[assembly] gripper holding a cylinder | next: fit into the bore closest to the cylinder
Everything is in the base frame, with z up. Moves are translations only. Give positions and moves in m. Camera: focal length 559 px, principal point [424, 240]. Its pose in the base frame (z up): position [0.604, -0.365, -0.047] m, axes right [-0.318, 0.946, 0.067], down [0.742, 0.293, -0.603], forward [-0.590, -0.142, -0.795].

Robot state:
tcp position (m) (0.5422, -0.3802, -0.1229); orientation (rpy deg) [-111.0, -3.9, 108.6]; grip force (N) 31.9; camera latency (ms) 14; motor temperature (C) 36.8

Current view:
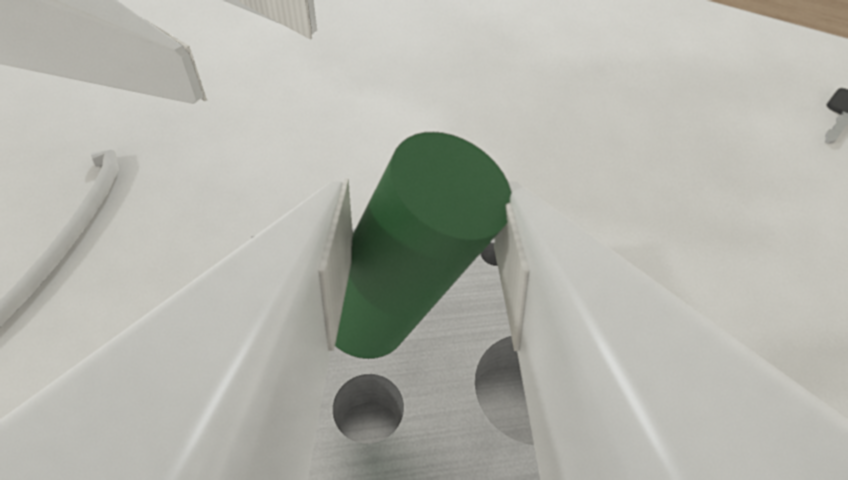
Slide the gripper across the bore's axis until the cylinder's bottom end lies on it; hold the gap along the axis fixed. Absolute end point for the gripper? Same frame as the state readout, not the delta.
(0.5432, -0.3795, -0.1229)
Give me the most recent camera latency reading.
14 ms
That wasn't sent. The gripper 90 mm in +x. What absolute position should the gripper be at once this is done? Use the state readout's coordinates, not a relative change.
(0.6322, -0.3802, -0.1229)
